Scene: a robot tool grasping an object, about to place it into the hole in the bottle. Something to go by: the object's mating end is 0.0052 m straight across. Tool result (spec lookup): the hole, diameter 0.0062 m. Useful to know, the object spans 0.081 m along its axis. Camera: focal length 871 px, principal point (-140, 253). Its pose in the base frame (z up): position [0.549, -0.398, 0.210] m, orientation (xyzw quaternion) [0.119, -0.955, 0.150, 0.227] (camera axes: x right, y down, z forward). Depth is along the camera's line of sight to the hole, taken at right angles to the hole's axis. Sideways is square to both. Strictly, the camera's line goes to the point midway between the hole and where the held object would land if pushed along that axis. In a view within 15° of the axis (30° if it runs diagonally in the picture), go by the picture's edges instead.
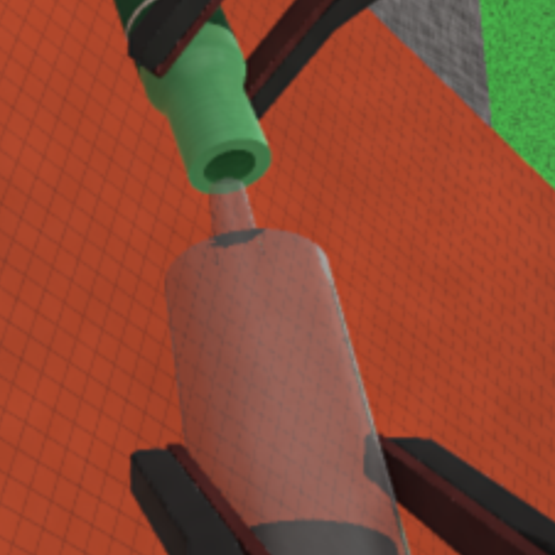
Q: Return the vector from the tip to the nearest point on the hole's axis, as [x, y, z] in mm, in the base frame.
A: [-0.4, -0.5, 1.2]
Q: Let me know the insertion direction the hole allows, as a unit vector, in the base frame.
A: [0.00, -0.93, -0.36]
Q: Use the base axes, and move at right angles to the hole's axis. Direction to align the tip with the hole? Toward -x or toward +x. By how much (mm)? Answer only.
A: -x, 0.4 mm
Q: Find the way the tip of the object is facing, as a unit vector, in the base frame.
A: [-0.12, -0.95, -0.30]
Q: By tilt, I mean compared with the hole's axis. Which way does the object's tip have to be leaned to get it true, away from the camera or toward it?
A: Toward
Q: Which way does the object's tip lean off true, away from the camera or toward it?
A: Away
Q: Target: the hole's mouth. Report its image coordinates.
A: (229, 167)
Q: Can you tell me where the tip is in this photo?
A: (225, 189)
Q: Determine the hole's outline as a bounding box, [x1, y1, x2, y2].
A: [203, 149, 255, 184]
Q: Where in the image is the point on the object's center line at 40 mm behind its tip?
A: (288, 496)
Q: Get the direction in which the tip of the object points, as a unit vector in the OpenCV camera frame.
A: [0.11, -0.77, 0.62]
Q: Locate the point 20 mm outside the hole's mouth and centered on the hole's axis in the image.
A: (281, 297)
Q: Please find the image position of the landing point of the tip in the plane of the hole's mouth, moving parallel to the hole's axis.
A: (219, 172)
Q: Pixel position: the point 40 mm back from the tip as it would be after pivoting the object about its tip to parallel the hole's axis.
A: (344, 499)
